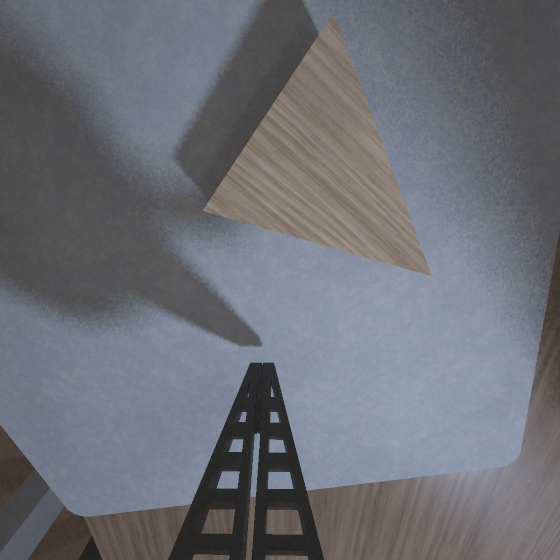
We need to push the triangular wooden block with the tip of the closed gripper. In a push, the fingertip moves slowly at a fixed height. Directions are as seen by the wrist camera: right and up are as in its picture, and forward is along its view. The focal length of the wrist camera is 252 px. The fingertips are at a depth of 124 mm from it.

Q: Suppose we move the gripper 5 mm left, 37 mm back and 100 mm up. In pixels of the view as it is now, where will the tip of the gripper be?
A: (240, 111)

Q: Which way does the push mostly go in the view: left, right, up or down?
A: up

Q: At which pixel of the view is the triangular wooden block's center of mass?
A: (321, 181)

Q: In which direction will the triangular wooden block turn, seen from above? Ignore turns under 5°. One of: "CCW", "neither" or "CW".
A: CW

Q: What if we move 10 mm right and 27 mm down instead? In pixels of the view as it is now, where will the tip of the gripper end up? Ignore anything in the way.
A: (283, 419)

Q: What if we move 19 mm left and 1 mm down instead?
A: (223, 366)

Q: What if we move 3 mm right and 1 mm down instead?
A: (268, 366)

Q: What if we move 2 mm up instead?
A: (262, 360)

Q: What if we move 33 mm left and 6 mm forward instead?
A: (198, 360)
